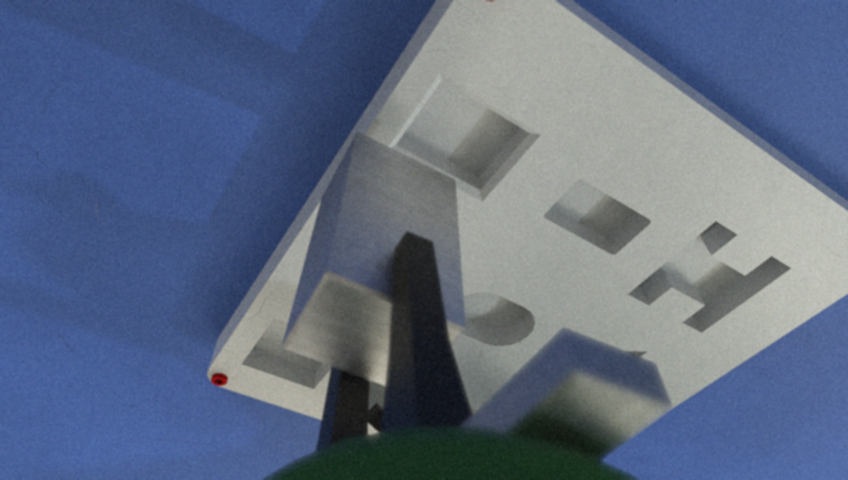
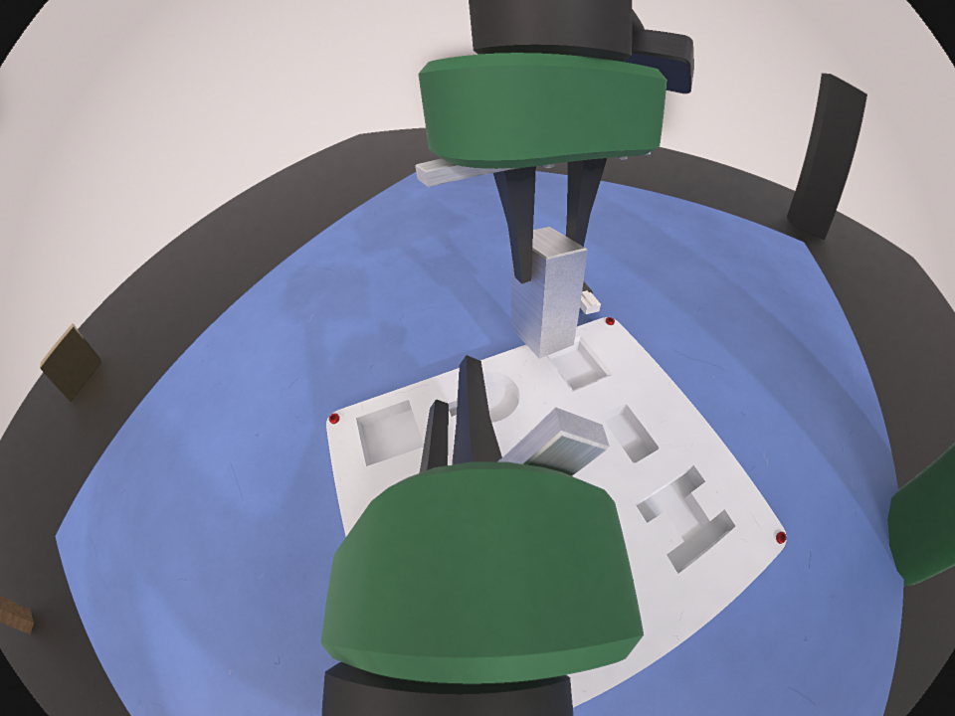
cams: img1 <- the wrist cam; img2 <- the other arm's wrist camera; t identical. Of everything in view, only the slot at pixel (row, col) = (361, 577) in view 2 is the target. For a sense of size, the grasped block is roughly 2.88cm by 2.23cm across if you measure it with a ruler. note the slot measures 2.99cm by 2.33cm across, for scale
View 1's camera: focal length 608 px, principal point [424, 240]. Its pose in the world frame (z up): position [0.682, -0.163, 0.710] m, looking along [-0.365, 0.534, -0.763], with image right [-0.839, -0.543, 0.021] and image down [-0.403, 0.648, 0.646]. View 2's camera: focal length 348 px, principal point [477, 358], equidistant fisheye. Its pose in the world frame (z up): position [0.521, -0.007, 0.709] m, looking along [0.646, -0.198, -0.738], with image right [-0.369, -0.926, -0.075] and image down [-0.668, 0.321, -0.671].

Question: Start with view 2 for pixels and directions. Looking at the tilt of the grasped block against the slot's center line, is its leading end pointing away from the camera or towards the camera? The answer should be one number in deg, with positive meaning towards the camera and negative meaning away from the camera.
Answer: +4
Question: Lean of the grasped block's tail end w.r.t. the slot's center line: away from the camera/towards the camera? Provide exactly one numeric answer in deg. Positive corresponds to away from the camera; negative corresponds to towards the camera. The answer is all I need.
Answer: +4
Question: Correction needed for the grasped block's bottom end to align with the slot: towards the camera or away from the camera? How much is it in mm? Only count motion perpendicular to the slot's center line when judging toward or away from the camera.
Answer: 2.1 mm towards
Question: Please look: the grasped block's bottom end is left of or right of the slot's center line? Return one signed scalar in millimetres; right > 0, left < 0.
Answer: -21.4
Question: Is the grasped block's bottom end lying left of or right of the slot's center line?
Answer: left
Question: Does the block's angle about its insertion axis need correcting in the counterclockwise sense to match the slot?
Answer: No.
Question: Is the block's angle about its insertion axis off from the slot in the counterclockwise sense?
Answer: Yes.
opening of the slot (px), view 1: [462, 142]
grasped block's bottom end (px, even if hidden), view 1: [388, 187]
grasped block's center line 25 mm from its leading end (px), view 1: [382, 242]
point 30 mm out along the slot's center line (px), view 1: [471, 207]
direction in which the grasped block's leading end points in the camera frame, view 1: [0.01, -0.59, 0.81]
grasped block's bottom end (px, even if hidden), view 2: [541, 337]
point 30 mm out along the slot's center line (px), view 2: [584, 322]
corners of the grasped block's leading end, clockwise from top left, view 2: [512, 329], [543, 318], [571, 345], [539, 358]
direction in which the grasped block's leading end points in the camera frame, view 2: [0.06, 0.73, 0.69]
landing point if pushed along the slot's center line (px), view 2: [540, 353]
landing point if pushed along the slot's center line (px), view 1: [389, 160]
